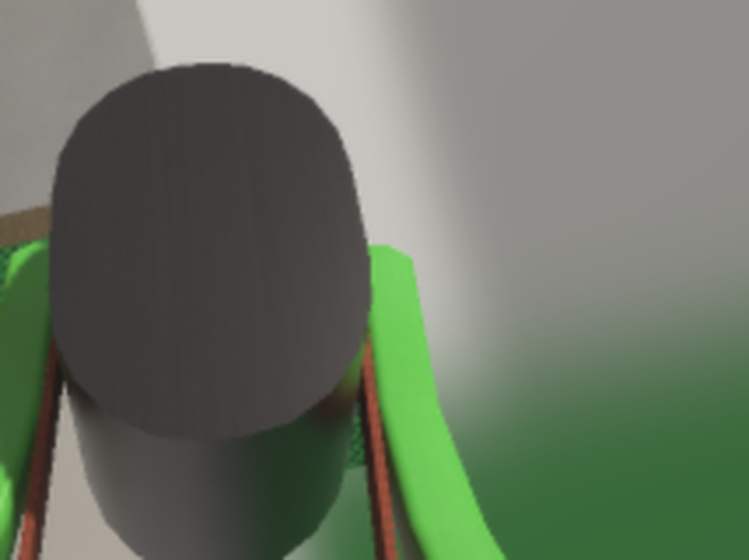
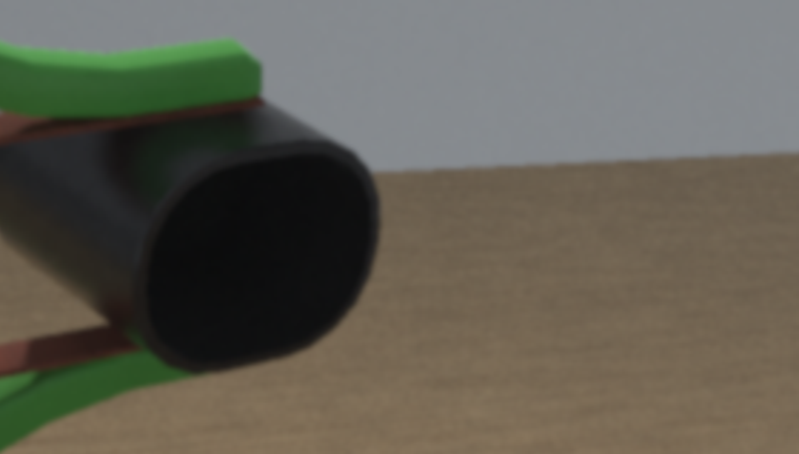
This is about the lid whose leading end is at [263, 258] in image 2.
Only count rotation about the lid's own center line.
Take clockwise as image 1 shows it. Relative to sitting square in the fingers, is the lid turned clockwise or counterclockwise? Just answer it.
Counterclockwise
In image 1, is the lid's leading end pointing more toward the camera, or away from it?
Away
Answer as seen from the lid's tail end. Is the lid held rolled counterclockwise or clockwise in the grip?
Counterclockwise
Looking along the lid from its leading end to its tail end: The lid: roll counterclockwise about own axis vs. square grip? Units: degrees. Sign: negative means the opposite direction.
-6
